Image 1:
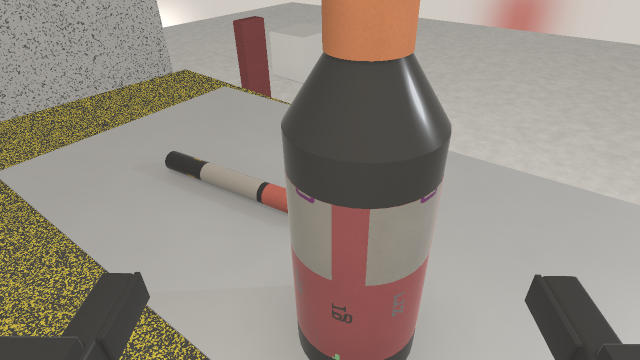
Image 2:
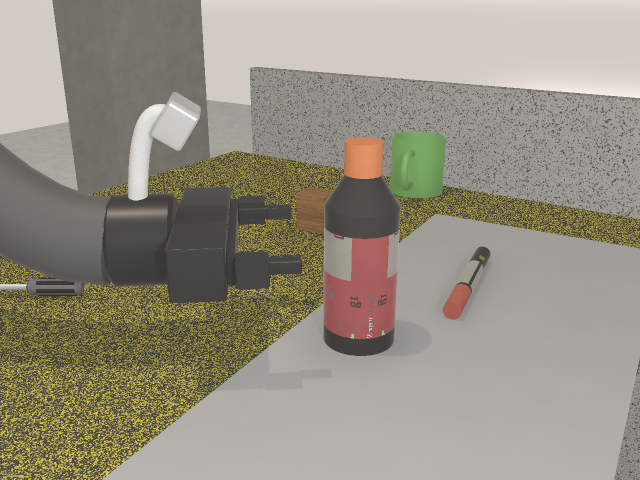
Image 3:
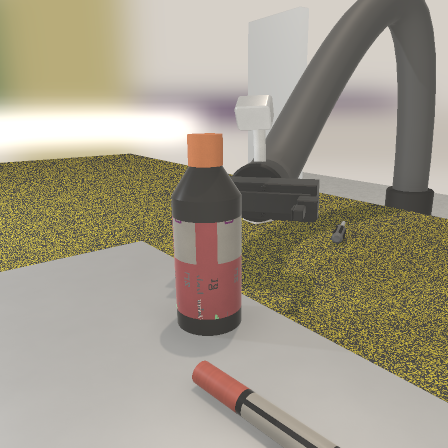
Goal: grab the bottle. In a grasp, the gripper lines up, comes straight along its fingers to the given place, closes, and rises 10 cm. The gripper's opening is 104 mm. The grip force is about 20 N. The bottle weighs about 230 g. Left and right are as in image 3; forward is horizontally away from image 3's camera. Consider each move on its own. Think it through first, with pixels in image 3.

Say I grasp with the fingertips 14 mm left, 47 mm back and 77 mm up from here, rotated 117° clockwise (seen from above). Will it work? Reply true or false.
Open fingertips: (164, 134) and (260, 128)
Their height above the table: 163 mm
Way in: clear.
The fingers overlap it by 4 mm from their tips.
They only catch its edge, so the first finger pushes it aside.
Answer: false

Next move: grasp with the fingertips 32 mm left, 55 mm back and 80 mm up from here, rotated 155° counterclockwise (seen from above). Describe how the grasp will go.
Open fingertips: (149, 126) and (247, 128)
Their height above the table: 167 mm
Way in: clear.
Between the pads: nothing. They close 1 mm to the side of it.
Answer: The fingers miss it, and close on air.
